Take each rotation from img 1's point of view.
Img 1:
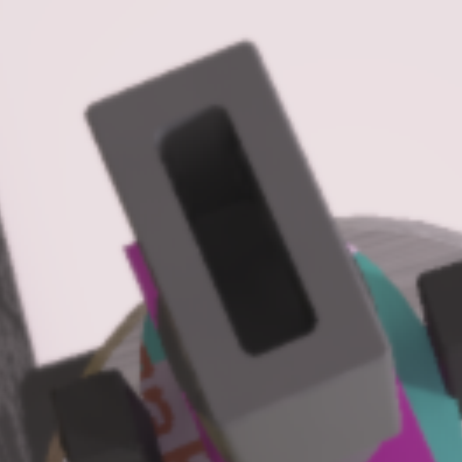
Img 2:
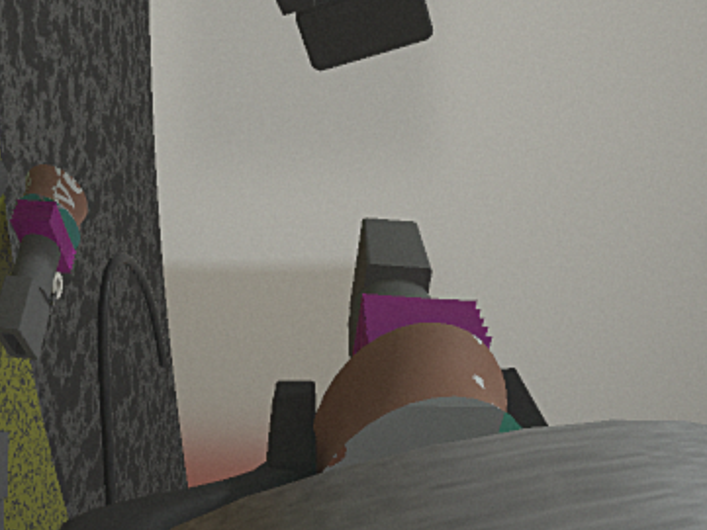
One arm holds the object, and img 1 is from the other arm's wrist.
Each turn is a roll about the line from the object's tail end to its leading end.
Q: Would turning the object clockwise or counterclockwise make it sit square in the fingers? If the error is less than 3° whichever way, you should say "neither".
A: Clockwise
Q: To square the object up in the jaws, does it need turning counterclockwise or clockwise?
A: Clockwise
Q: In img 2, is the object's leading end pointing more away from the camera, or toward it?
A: Away
